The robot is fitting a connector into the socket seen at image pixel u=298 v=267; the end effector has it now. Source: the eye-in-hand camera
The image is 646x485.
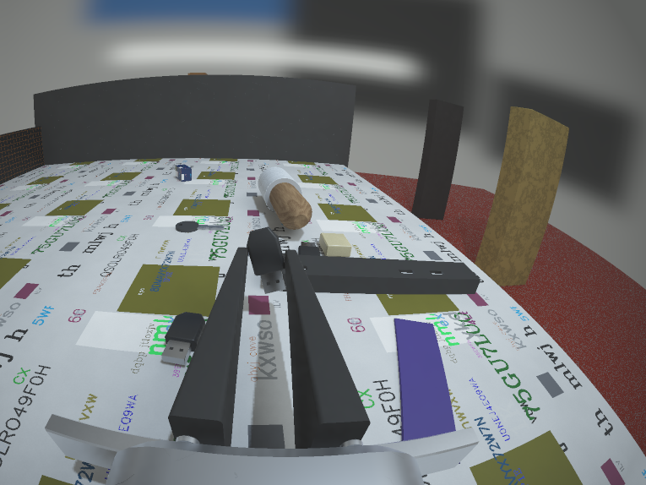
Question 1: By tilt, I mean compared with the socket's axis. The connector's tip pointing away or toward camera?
toward
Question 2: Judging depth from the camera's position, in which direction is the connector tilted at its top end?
Away from the camera's position
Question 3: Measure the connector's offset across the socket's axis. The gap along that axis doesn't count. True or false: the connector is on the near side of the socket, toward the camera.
True
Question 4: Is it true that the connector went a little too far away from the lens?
No
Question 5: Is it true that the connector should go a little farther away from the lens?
Yes
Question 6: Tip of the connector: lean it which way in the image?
Left
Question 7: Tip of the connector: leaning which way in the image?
Right
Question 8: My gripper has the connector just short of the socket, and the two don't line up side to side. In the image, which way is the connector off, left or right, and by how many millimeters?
Left, 13 mm
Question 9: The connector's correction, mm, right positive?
13 mm
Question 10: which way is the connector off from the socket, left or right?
left
